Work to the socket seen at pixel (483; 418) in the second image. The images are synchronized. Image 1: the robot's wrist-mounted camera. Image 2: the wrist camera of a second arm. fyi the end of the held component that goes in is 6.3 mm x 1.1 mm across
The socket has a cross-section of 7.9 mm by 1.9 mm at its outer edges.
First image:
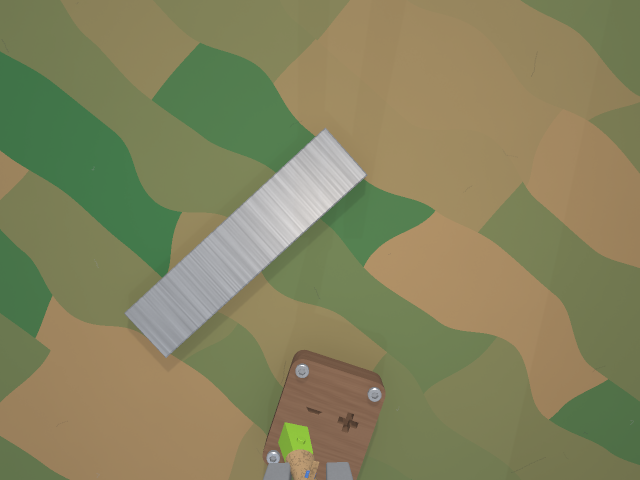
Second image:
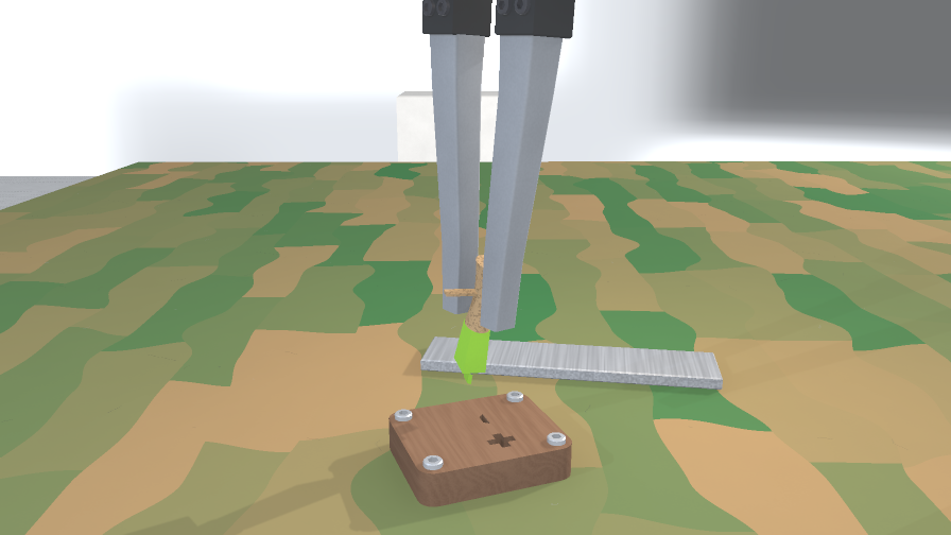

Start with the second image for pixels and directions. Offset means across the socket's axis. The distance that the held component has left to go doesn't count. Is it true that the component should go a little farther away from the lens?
No
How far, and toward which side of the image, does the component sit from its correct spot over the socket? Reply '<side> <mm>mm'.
left 6.2mm
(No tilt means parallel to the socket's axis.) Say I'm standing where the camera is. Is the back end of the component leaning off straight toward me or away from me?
Toward
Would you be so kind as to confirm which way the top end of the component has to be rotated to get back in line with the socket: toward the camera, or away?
Away
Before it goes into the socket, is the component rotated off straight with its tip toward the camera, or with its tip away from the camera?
It's rotated with its tip away from the camera.
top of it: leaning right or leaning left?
right
